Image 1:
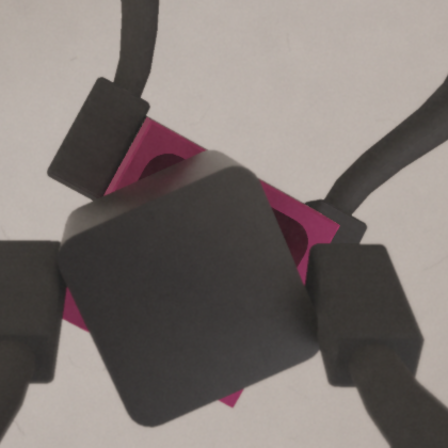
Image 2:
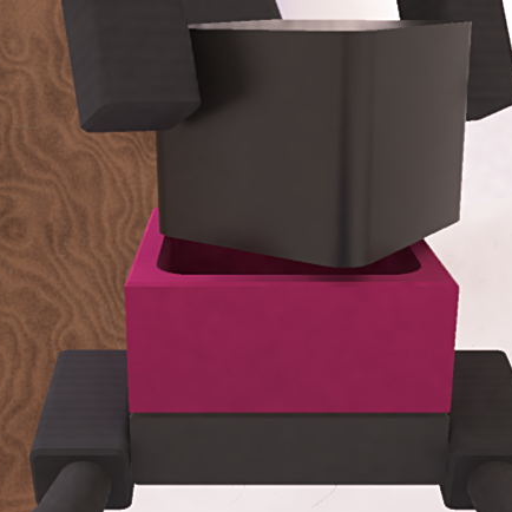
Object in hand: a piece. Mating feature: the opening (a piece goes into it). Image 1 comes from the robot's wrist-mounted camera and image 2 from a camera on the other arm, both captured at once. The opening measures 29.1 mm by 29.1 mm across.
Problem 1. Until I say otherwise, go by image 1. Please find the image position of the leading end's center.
(176, 260)
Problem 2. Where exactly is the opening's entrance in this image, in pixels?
(193, 268)
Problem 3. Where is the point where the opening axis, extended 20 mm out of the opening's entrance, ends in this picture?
(207, 300)
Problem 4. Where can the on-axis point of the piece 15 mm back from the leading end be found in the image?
(186, 283)
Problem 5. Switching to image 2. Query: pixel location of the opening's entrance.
(283, 239)
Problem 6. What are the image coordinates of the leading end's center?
(311, 224)
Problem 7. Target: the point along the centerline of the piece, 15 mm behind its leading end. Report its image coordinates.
(313, 97)
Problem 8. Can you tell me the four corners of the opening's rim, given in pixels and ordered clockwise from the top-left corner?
(171, 211), (385, 211), (428, 275), (152, 275)
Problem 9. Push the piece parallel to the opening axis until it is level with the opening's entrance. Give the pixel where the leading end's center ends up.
(311, 239)
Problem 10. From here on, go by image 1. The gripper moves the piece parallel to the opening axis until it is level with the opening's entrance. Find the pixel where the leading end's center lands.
(175, 257)
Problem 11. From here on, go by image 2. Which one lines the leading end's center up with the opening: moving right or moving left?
Left
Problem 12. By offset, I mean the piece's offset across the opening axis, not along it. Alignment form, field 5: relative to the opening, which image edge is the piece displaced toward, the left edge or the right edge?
Right edge
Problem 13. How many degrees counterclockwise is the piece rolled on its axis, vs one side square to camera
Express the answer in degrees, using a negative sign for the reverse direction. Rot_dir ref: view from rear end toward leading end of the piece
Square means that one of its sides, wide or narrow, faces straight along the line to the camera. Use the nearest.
-32
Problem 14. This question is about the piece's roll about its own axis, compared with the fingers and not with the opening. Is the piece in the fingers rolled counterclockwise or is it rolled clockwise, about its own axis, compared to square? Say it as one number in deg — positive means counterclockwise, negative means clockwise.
24
